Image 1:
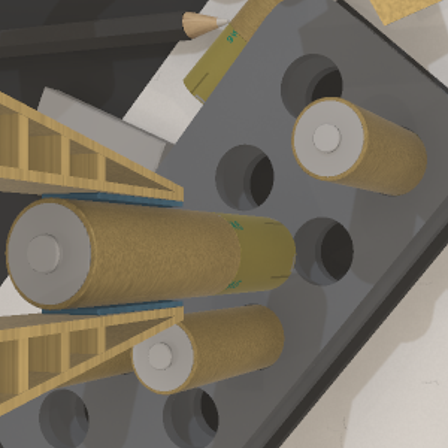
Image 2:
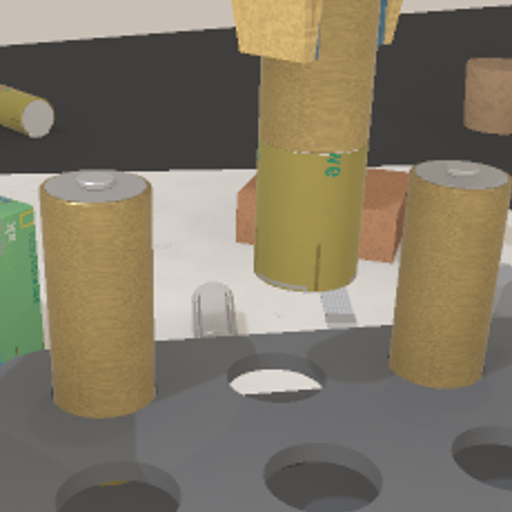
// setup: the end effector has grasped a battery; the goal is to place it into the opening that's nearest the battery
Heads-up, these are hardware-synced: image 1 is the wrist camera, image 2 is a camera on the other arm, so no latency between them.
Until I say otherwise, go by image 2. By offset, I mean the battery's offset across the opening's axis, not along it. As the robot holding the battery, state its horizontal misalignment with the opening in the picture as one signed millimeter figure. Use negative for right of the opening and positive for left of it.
-4 mm
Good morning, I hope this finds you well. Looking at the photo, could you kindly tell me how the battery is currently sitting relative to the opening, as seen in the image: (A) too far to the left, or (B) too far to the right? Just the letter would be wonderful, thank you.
B
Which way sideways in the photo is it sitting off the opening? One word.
right
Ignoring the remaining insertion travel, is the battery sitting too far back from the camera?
No.
